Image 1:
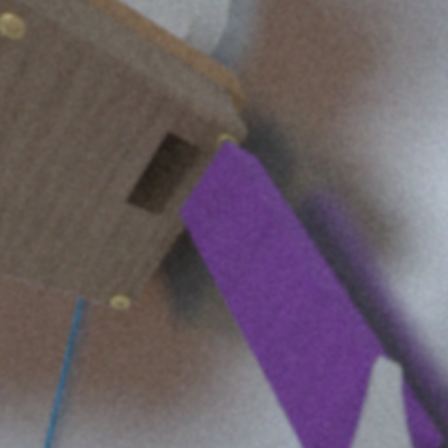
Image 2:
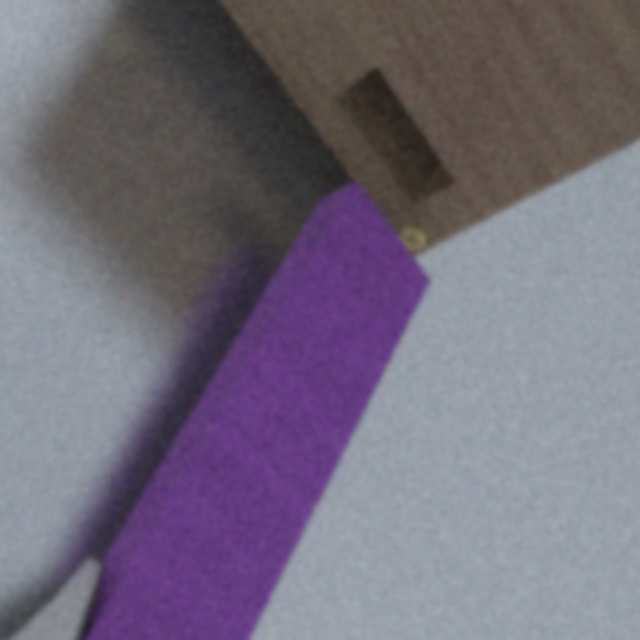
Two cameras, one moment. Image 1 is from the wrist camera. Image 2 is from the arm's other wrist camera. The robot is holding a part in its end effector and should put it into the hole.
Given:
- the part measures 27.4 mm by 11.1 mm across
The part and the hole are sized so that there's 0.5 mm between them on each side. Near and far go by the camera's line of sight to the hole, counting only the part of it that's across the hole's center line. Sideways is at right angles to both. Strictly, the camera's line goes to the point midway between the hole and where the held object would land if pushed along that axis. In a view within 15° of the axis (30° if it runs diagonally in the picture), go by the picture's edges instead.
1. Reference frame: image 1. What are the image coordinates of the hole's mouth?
(163, 175)

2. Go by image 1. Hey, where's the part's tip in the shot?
(216, 182)

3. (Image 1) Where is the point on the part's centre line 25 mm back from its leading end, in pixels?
(243, 229)

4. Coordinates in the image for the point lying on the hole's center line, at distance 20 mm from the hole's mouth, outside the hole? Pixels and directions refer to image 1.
(177, 212)

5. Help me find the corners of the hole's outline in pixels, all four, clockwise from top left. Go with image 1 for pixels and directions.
(168, 130), (203, 149), (159, 216), (123, 201)

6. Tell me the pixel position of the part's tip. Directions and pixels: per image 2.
(378, 237)

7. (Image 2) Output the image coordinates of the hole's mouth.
(396, 140)

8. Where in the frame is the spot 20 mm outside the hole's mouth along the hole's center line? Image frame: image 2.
(362, 196)

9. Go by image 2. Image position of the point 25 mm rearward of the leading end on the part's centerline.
(333, 318)

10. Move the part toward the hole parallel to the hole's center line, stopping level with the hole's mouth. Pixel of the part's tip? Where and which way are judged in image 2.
(398, 202)

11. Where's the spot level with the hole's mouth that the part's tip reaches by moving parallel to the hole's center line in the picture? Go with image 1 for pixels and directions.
(206, 159)

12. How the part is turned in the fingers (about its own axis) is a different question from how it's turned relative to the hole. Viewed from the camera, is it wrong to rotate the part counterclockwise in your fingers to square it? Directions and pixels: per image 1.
No

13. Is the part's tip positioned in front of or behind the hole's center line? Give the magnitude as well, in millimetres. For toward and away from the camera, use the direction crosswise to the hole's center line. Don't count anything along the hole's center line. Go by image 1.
1.4 mm in front

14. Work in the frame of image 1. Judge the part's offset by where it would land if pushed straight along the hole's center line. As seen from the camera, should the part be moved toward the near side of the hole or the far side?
far

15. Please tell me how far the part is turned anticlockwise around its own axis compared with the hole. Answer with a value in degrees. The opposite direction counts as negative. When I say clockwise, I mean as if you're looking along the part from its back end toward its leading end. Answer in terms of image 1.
-1

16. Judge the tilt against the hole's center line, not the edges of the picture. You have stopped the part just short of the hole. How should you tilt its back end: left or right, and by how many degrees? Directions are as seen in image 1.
Left, 5°

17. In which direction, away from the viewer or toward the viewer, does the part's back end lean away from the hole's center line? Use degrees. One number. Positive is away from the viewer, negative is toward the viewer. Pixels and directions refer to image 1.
1

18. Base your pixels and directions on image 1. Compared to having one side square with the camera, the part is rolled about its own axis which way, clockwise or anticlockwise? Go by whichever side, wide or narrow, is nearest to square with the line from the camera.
anticlockwise

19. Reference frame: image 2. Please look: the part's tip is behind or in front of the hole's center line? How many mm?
12.4 mm behind

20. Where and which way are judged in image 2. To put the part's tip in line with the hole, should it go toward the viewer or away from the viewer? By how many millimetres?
12.4 mm toward

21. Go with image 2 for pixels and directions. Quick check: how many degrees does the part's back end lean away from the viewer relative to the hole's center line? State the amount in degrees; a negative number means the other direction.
4

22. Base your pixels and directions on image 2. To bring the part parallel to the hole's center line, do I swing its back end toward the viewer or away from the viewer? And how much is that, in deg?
4 degrees toward
